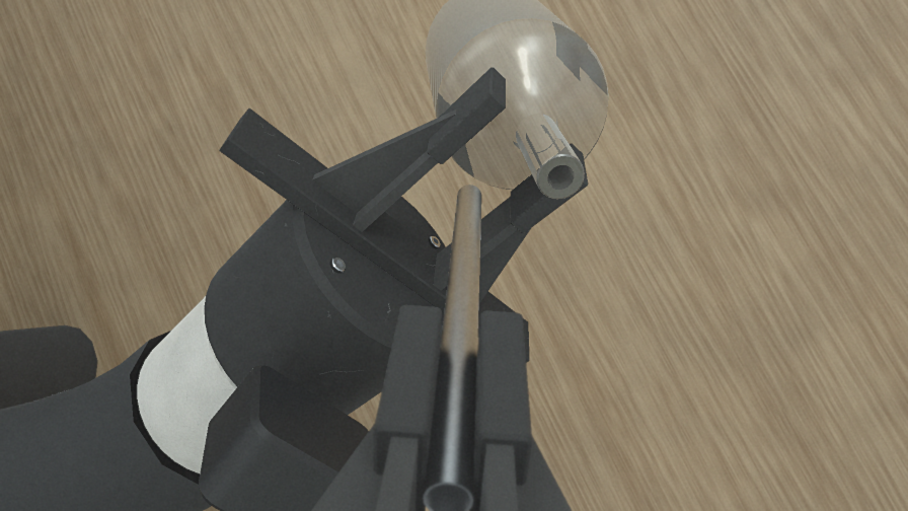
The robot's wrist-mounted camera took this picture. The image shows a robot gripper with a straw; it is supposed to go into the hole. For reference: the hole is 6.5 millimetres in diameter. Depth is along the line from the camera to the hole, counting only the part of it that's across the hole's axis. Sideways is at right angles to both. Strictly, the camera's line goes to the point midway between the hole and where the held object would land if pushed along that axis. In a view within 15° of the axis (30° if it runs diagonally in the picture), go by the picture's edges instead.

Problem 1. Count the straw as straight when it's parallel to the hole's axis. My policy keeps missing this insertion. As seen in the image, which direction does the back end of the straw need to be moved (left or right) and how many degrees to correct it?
Right, 6 degrees
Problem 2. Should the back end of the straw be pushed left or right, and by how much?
Right, 6°
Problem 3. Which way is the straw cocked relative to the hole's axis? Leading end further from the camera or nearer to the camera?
Further
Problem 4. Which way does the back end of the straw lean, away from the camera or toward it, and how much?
Toward the camera, 4 degrees.
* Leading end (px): (469, 196)
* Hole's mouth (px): (560, 177)
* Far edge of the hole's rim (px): (564, 188)
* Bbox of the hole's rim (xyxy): [547, 165, 574, 189]
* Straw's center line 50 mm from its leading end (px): (461, 315)
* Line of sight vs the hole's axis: 27 degrees
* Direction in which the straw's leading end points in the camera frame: [0.05, -0.48, 0.88]
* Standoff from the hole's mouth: 6.0 mm
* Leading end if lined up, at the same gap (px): (566, 187)
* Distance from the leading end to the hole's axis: 22.8 mm
